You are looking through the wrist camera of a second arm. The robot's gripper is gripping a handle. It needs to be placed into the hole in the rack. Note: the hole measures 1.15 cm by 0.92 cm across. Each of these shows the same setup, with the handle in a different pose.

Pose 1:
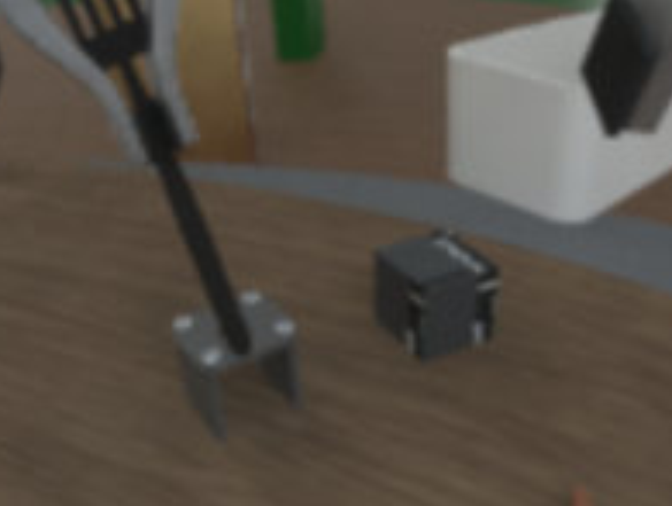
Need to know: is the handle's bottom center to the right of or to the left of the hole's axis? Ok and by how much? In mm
2 mm right
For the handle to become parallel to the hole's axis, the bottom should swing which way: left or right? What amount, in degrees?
11 degrees left

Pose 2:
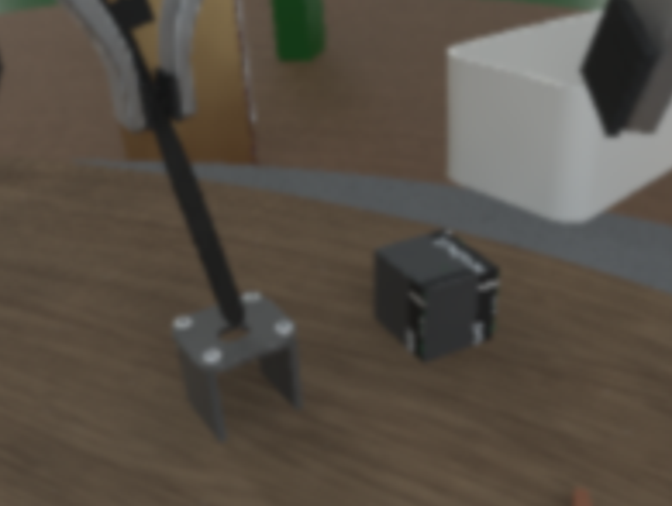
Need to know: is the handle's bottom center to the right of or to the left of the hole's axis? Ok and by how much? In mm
2 mm right
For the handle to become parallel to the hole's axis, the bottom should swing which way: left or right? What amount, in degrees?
10 degrees left

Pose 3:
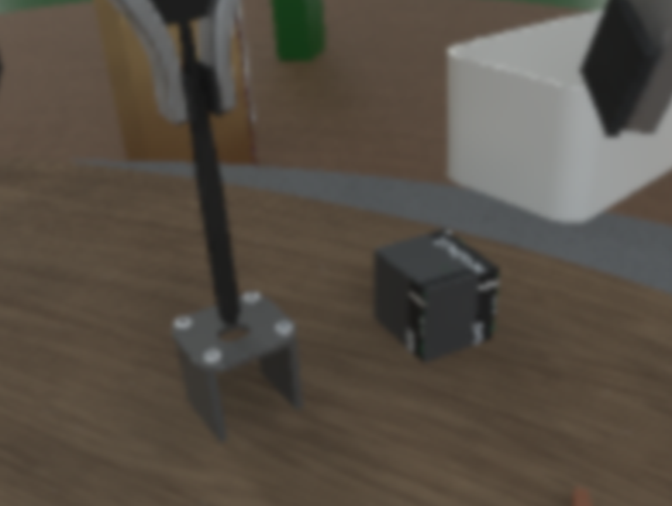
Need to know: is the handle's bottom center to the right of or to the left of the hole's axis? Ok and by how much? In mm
0 mm
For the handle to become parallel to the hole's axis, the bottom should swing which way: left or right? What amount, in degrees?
0 degrees

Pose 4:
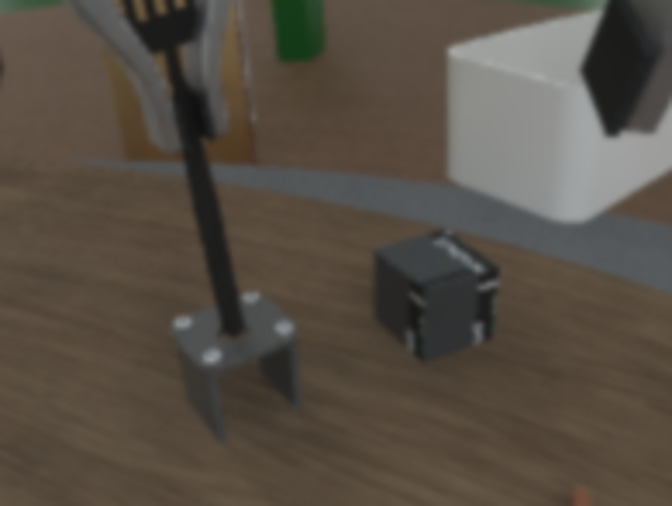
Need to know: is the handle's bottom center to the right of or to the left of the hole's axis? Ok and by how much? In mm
0 mm
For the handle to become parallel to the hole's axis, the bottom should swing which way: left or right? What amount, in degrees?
3 degrees left

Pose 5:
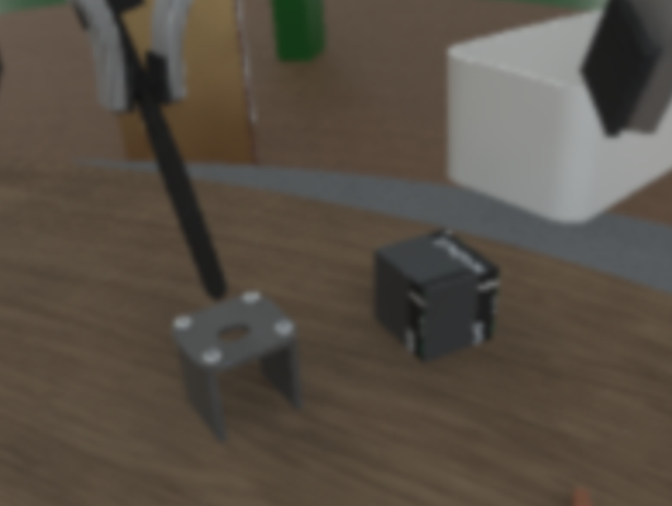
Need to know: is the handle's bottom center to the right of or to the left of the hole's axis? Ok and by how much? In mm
3 mm left
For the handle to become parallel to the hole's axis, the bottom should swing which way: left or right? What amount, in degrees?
9 degrees left

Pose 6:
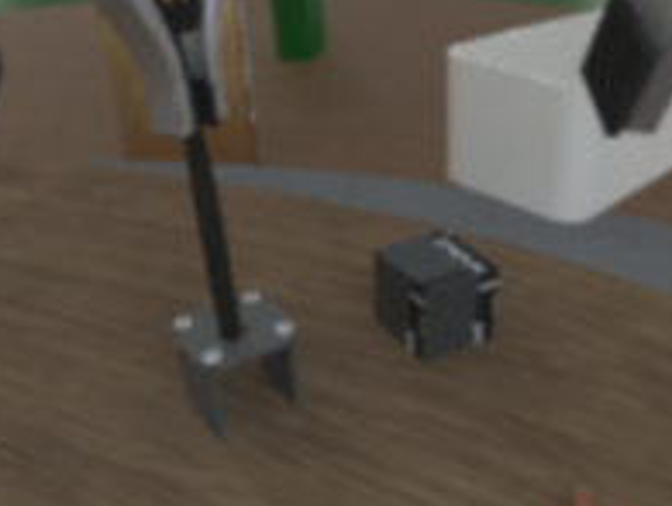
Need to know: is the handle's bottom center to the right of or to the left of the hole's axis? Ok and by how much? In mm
1 mm left
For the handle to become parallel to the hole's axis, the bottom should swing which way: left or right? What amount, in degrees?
2 degrees left

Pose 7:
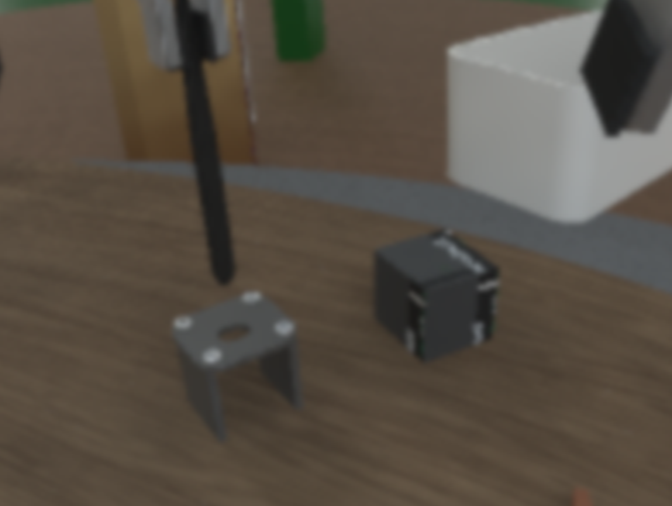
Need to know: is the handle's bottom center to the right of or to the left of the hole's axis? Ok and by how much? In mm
0 mm
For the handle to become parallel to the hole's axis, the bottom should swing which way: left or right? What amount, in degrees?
0 degrees

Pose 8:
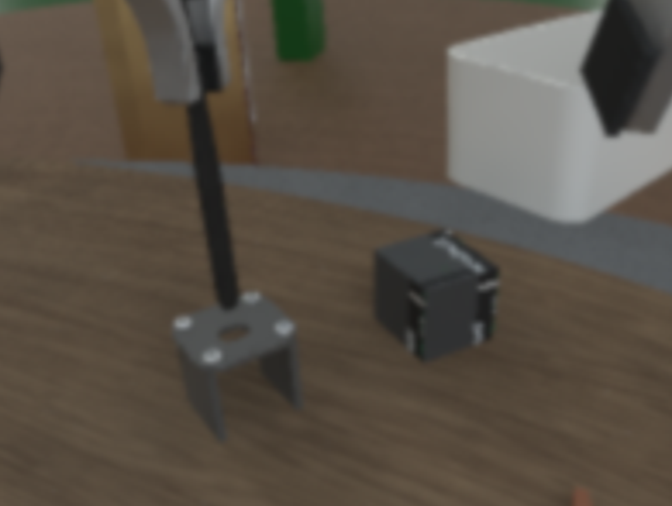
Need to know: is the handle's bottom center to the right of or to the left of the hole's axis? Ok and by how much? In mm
0 mm
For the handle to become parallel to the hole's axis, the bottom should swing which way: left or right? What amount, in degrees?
0 degrees
